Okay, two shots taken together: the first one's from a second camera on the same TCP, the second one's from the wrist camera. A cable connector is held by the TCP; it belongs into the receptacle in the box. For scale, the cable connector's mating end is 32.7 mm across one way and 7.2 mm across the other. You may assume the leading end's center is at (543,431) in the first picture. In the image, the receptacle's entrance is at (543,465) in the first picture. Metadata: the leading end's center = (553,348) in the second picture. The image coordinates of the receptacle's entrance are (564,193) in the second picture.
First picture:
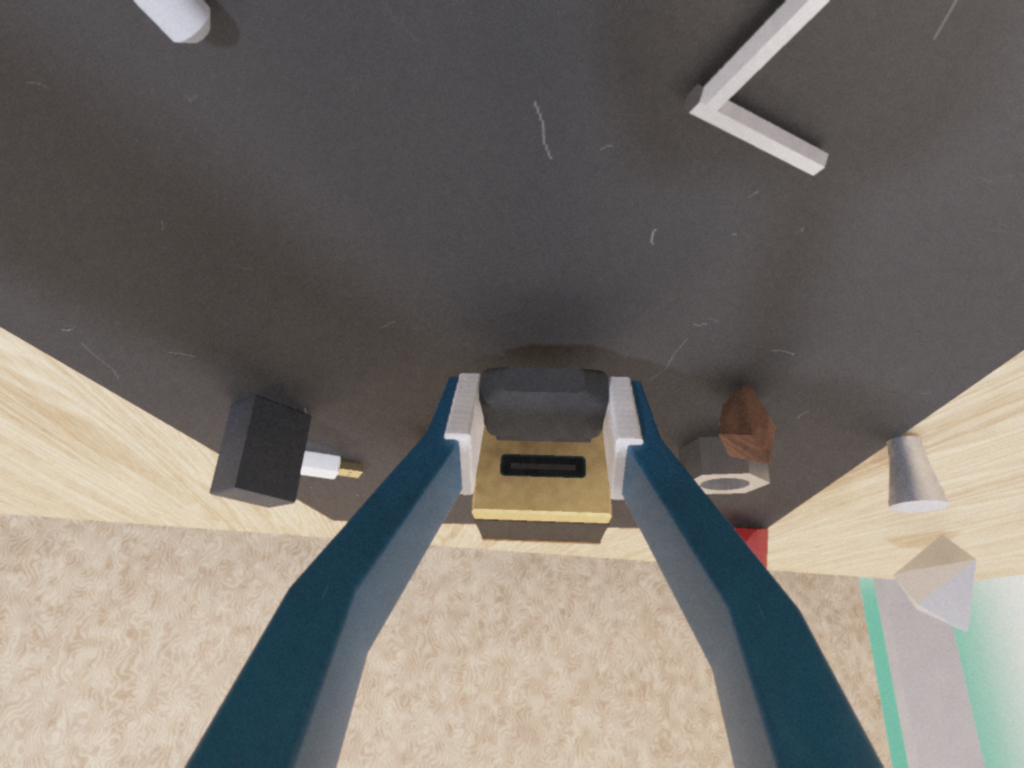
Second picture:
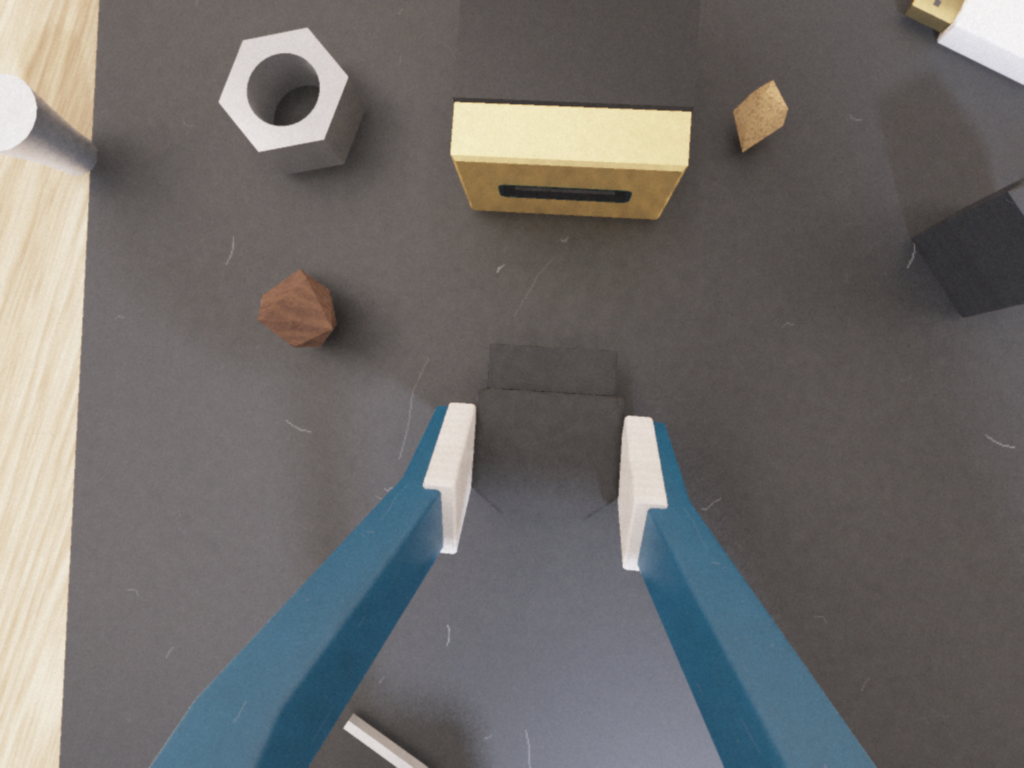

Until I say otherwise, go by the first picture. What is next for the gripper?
It's lined up and straight, so slide it straight in.
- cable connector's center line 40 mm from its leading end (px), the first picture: (543,384)
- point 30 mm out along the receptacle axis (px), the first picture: (543,441)
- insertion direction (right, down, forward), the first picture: [0.04, 0.41, 0.91]
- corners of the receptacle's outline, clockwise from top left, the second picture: (501,185), (629,191), (625,201), (503,195)
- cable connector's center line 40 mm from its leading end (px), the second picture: (543,502)
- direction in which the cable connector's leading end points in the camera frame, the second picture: [0.07, -1.00, 0.04]
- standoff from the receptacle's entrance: 40.9 mm
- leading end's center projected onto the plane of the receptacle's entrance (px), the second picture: (564,193)
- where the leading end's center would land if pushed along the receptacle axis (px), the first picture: (543,465)
